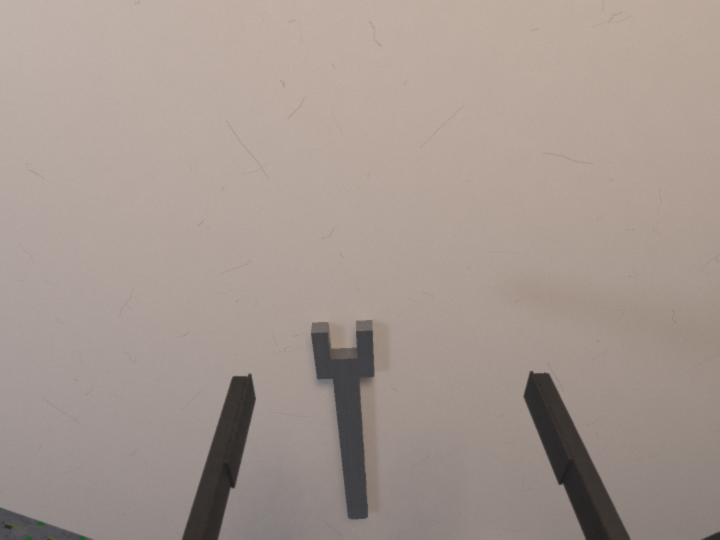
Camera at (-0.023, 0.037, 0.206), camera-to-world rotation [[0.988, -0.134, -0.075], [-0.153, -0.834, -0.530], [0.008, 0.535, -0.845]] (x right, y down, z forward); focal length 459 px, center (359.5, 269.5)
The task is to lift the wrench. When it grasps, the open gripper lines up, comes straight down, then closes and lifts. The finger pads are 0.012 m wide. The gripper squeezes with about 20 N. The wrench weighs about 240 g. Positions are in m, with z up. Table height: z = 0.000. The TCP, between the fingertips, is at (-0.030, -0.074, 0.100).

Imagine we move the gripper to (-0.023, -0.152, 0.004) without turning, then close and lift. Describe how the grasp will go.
A finger hits the wrench on the way in.

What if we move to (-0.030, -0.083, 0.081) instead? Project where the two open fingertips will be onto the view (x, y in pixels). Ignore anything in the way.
(270, 365) and (509, 362)

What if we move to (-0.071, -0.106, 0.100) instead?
(169, 460) and (409, 457)

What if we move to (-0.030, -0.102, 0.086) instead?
(281, 411) and (511, 408)

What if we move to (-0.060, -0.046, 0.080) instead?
(154, 291) and (418, 288)
